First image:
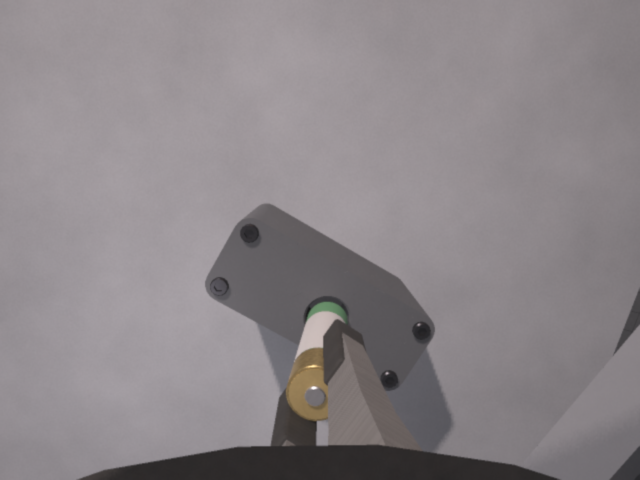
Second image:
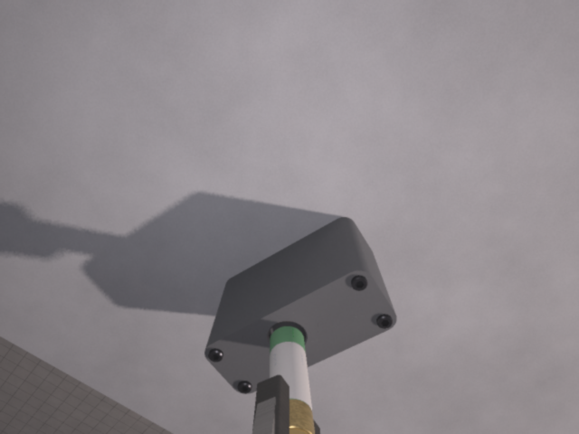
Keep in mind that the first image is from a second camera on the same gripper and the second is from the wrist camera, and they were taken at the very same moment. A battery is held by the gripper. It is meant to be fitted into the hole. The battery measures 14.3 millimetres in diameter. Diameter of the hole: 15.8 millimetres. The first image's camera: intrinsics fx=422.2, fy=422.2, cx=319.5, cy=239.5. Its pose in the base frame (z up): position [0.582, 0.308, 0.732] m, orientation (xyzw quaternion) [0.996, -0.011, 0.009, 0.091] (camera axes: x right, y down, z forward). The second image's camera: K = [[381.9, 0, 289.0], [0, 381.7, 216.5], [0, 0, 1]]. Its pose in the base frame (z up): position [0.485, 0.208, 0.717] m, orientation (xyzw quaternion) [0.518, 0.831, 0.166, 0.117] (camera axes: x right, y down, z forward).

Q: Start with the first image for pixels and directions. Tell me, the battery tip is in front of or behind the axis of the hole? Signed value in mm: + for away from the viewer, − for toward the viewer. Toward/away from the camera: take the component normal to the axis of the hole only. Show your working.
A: The first image: tip at [327, 320], hole at [327, 318]
The second image: tip at [286, 340], hole at [287, 337]
Let g be the gap along the axis, d the offset away from the first image's camera, and s the offset to the right in the first image
s ≈ 0.0 mm
In the first image it looks 0.7 mm out along the axis: 0.36 g + 0.93 d = 0.7
In the second image it looks 1.2 mm out along the axis: 0.65 g - 0.25 d + 0.71 s = 1.2
Solving: g = 1.9 mm, d = 0.0 mm
Answer: 0.0

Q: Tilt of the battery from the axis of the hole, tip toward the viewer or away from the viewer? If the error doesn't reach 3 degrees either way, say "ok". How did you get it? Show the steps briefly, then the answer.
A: If it were straight, the battery would be seen about 21° from end-on
It's seen about 20° from end-on
Its back end leans 21 - 20 = 1° toward the viewer, so its tip points away from the viewer
Answer: ok

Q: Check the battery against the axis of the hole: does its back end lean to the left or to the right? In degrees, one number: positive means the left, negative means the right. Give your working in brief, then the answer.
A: Tip at [327, 320]
50 mm back along its center line: [315, 394]
If it were straight, that would be at [335, 398]
The difference has a component of 19.7 px to the left
At about 4.2 px/mm, that's 19.7 / 4.2 = 4.7 mm
Its back end leans asin(4.7 / 50) = 5° that way, so its tip points to the right
Answer: 5
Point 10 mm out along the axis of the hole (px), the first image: [328, 329]
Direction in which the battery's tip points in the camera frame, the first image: [0.08, -0.16, 0.98]
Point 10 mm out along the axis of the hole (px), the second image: [286, 354]
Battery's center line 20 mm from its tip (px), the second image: [288, 374]
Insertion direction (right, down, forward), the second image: [0.02, -0.40, 0.92]
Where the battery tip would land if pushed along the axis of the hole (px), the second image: [287, 337]
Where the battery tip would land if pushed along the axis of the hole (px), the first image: [327, 319]

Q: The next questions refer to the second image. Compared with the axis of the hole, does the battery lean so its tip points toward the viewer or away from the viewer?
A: Away

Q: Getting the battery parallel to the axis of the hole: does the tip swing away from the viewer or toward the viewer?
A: Toward
